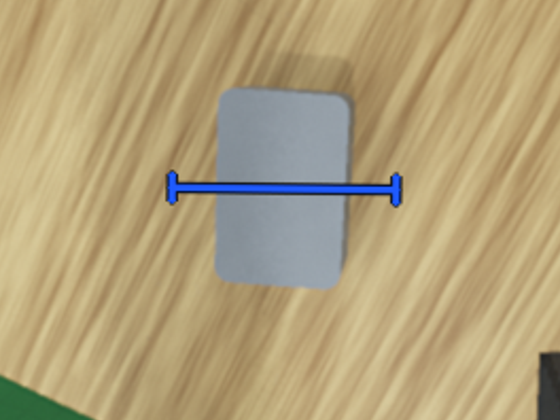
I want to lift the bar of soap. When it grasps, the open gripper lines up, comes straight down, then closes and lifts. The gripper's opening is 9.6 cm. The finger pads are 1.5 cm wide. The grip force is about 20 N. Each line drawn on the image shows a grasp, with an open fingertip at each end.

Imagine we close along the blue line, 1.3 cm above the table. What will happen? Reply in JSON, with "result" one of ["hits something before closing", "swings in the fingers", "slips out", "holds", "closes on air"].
{"result": "holds"}
